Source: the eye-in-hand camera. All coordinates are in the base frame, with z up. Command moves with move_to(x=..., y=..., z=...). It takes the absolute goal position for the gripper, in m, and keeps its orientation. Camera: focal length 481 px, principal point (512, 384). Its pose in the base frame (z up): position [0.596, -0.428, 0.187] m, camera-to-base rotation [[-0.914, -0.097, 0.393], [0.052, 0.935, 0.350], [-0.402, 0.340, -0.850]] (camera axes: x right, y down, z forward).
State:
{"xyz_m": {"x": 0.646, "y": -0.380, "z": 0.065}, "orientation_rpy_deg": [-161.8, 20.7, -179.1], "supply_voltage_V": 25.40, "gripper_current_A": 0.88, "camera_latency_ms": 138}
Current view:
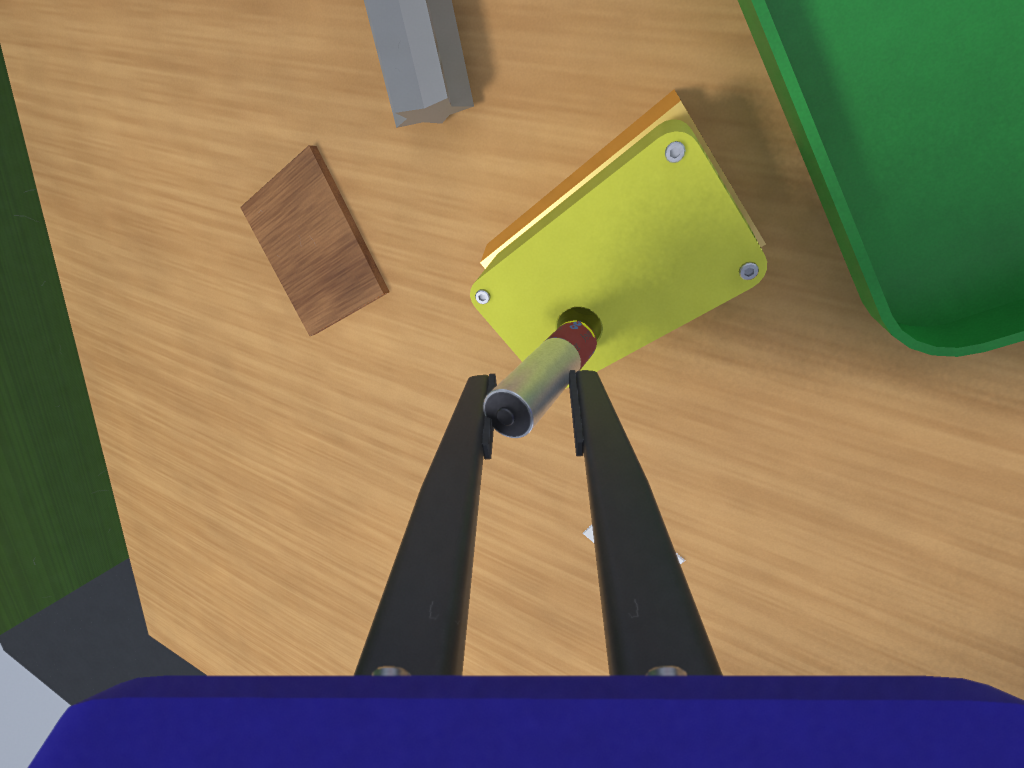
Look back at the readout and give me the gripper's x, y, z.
{"x": 0.646, "y": -0.380, "z": 0.065}
